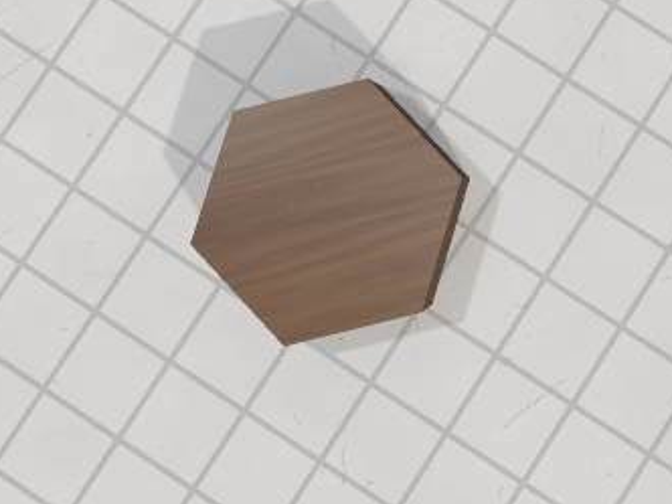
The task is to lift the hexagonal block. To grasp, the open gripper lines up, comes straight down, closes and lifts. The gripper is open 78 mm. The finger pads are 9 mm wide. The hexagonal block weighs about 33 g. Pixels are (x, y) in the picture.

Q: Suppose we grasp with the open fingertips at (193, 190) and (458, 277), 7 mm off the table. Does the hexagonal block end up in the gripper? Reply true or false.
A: true
